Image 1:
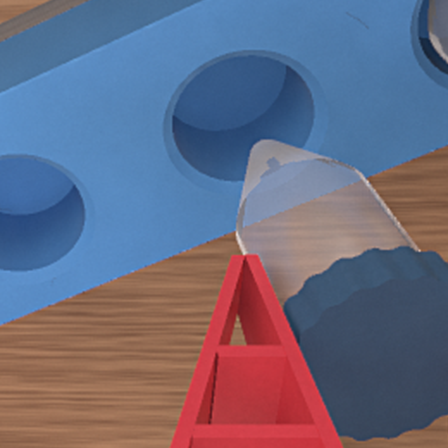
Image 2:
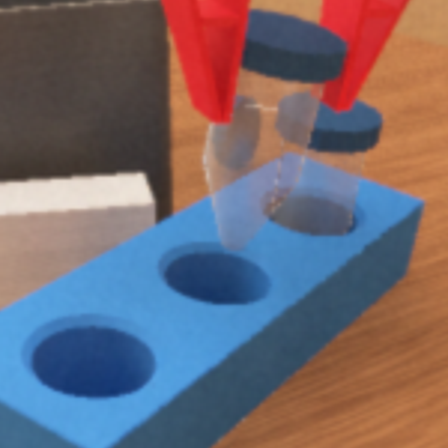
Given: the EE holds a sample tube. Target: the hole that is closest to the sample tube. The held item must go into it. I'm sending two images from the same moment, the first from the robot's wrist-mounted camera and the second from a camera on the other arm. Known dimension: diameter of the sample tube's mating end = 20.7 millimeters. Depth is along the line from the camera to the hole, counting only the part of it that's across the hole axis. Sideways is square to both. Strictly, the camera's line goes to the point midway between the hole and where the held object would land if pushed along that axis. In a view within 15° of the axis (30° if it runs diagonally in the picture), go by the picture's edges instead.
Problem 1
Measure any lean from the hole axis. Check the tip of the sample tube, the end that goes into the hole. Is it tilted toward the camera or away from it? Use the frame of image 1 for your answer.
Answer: Toward the camera
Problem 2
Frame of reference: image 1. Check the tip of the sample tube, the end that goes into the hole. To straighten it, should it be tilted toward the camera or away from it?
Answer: Away from it
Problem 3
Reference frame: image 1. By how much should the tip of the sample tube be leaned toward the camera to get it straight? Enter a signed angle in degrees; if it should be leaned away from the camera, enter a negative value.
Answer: -4°
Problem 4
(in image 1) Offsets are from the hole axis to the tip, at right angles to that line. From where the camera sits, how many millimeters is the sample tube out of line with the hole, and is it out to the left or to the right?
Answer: 1.1 mm, to the right
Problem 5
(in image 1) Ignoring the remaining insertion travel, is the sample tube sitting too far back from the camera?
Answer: Yes.
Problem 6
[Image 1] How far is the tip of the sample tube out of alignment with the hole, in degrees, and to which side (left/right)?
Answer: 3 degrees, left
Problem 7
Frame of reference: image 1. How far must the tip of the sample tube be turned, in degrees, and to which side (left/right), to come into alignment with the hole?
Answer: 3 degrees, right
